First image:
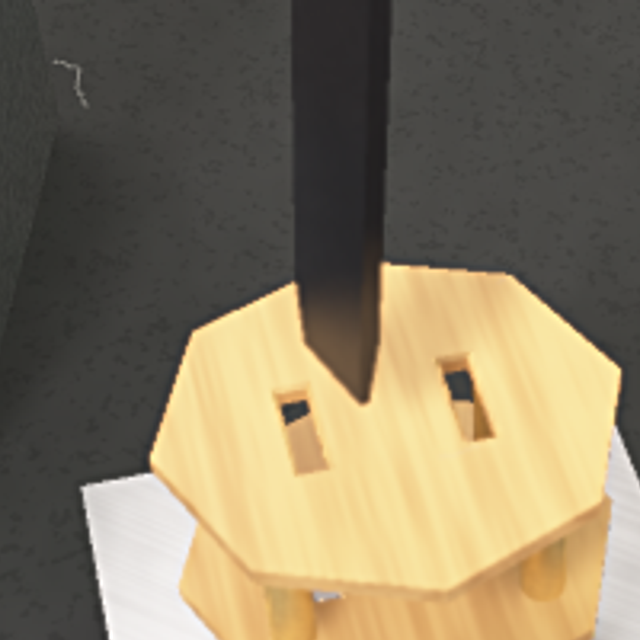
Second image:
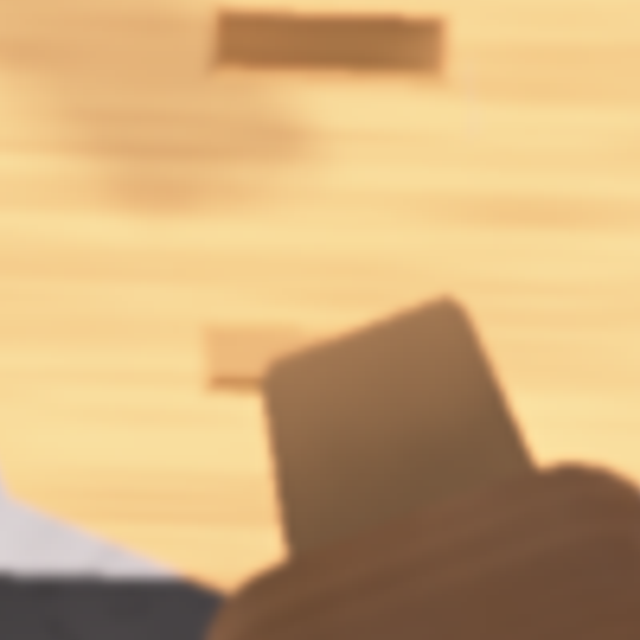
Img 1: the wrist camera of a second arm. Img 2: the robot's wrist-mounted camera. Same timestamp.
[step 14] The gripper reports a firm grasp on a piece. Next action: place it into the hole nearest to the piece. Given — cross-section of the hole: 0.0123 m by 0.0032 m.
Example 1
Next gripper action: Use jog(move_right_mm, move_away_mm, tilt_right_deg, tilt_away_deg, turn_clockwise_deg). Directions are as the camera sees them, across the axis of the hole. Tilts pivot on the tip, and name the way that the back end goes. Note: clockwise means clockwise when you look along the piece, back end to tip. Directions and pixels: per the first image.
jog(-4.1, 1.8, -4, 3, 22)
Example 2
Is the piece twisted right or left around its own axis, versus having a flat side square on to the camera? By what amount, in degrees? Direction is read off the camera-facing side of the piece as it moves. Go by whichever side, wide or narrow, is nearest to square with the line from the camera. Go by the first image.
right, 34.3°
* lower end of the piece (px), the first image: (336, 372)
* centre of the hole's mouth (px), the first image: (301, 427)
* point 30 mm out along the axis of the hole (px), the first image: (271, 187)
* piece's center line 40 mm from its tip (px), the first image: (339, 21)
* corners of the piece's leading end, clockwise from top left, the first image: (303, 343), (312, 339), (370, 402), (360, 407)
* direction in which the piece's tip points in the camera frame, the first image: [-0.07, 0.54, 0.84]
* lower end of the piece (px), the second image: (361, 336)
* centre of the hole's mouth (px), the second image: (320, 361)
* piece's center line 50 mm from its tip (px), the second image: (431, 574)
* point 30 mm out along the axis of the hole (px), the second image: (307, 527)
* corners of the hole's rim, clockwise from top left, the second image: (211, 330), (430, 337), (428, 393), (210, 385)
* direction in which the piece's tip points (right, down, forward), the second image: [-0.02, -0.33, 0.94]
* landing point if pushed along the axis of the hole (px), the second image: (362, 296)
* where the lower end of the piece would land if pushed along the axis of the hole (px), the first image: (342, 435)
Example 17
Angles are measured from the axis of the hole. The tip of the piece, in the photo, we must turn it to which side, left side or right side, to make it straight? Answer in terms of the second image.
right
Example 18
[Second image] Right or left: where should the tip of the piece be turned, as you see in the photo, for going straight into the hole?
right
